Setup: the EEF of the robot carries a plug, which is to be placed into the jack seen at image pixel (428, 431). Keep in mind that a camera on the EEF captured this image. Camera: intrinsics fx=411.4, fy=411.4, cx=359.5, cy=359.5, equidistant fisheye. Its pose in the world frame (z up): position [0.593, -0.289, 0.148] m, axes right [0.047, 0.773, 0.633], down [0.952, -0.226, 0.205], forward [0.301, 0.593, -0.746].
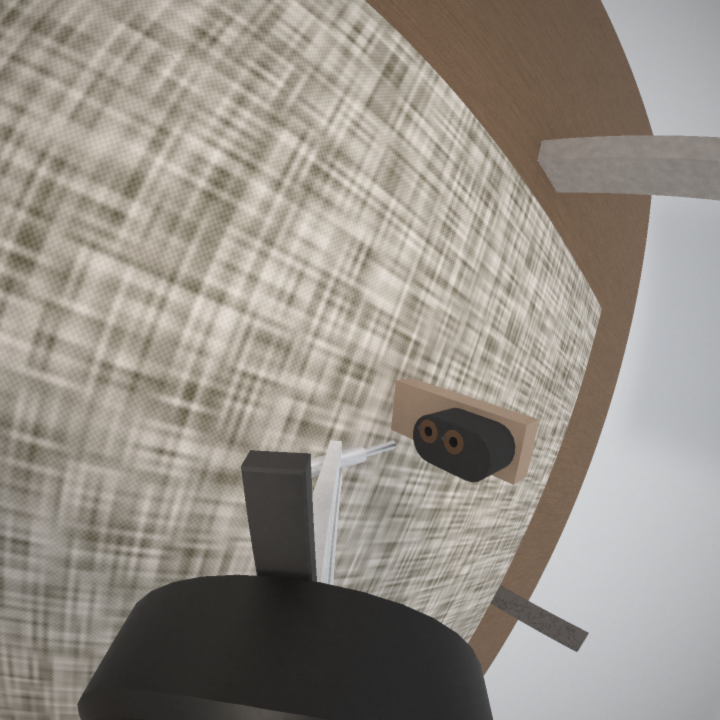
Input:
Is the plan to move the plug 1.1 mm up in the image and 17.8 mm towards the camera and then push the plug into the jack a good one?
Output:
Not yet. Tilt the plug's tail end 7.1° towards the camera, pivoting on its leading end. Then make that move, and slide it straight in.
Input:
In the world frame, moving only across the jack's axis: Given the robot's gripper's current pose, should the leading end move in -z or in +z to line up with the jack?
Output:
+z
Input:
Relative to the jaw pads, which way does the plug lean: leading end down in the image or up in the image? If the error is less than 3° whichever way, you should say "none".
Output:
none
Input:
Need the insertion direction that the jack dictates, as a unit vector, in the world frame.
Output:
[0.15, 0.99, 0.00]
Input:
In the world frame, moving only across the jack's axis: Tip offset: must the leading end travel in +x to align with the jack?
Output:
no
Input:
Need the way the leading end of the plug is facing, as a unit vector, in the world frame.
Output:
[0.08, 0.99, 0.10]
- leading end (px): [394, 444]
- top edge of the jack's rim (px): [426, 426]
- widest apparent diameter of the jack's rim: 10 px
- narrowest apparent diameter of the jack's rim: 8 px
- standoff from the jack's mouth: 5.2 mm
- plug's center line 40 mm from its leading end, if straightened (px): [322, 464]
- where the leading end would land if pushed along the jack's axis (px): [402, 441]
